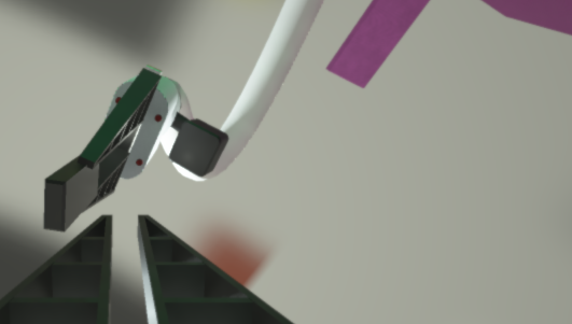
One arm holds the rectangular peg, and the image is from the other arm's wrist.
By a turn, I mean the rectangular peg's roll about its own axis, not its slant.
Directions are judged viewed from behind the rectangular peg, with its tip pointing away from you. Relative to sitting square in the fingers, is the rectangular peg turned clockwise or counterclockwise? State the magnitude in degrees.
Clockwise, 18°
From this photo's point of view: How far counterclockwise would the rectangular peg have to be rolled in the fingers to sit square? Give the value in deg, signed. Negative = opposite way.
-18
